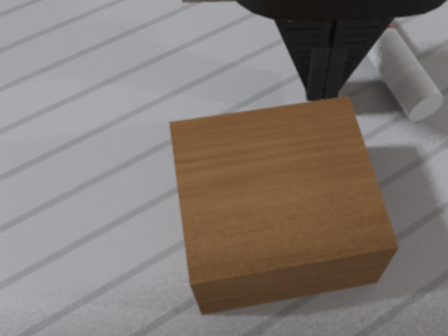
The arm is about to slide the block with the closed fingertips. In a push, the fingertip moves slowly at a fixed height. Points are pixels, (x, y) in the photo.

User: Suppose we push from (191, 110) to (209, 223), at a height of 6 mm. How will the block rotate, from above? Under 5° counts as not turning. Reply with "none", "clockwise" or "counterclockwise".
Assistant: counterclockwise
